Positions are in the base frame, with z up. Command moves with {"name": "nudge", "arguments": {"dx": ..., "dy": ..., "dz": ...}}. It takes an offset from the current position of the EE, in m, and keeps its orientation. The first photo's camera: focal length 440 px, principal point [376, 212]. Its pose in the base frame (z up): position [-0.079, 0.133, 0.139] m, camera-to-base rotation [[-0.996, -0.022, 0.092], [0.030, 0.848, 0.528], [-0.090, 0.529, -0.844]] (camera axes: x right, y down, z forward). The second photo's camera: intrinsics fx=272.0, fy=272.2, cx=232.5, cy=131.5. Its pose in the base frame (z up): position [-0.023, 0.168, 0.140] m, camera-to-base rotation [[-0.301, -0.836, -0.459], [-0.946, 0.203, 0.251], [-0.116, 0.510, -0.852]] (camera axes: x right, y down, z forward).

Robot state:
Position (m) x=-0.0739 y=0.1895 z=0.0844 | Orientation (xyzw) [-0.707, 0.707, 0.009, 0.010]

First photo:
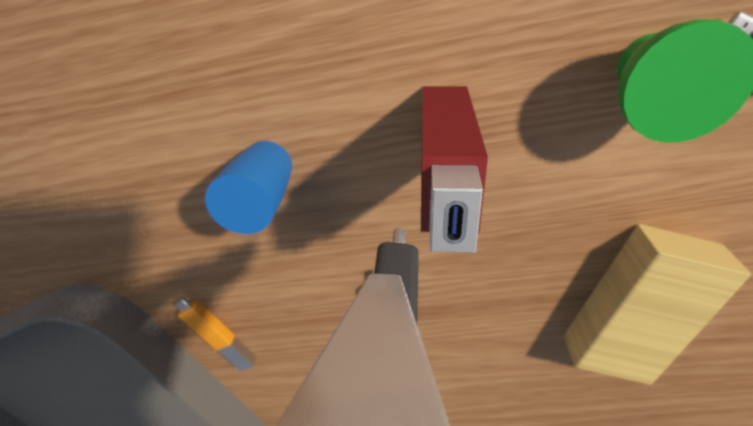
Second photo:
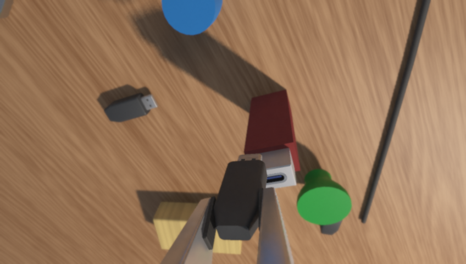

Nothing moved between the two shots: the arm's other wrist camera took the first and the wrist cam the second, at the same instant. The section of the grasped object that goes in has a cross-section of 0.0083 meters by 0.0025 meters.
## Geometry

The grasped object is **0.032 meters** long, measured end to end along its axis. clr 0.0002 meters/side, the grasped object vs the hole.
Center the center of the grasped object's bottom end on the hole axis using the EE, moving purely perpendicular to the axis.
{"name": "nudge", "arguments": {"dx": -0.0117, "dy": -0.0050, "dz": 0.0000}}
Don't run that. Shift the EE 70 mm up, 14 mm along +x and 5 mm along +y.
{"name": "nudge", "arguments": {"dx": 0.0140, "dy": 0.0050, "dz": 0.0700}}
